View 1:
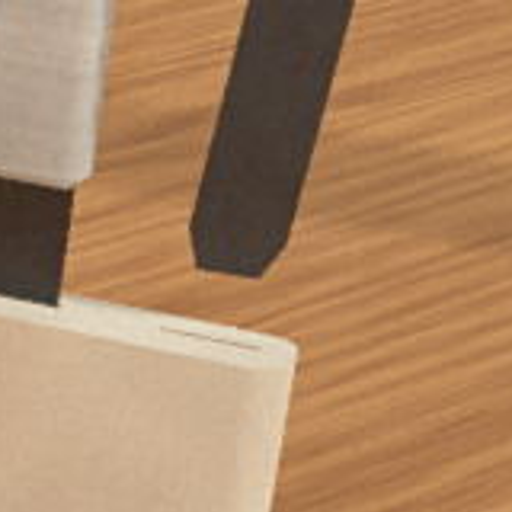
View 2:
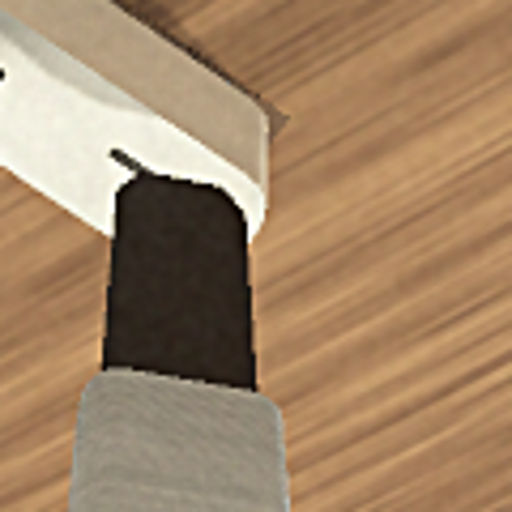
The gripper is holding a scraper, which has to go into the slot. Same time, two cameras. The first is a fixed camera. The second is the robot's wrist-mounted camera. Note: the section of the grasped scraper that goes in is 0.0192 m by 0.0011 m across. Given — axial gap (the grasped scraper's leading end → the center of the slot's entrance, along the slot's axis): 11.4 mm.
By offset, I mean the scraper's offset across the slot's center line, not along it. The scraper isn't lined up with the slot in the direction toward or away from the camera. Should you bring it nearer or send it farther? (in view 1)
Nearer

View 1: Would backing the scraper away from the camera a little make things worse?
Yes
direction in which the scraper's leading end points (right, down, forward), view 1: [-0.14, 0.83, 0.54]
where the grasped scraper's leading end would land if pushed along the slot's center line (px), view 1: [218, 330]
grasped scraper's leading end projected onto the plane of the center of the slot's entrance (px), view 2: [185, 156]
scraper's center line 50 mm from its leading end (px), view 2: [179, 359]
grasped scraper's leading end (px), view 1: [227, 274]
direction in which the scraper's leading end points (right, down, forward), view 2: [-0.03, -0.44, 0.90]
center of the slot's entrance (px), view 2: [163, 186]
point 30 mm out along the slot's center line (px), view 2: [149, 256]

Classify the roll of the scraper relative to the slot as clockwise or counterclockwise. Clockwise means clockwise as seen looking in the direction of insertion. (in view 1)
counterclockwise

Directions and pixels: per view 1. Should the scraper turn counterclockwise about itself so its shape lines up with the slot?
no

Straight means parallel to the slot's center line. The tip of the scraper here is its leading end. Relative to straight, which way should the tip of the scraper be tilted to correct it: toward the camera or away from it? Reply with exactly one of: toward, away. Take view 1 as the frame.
toward

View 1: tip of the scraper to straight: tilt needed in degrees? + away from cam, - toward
-5.7°
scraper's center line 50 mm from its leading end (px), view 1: [293, 29]
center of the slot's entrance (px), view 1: [210, 338]
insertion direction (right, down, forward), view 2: [0.02, -0.32, 0.95]
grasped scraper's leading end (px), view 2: [181, 179]

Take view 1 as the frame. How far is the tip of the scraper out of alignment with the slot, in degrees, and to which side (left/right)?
5.5 degrees, left

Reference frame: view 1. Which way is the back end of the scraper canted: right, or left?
It's canted right.

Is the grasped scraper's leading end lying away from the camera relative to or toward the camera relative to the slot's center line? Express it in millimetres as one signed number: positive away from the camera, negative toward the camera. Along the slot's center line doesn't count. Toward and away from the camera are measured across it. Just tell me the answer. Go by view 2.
-5.6

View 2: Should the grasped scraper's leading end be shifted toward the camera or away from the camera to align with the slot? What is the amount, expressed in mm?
away, 5.6 mm
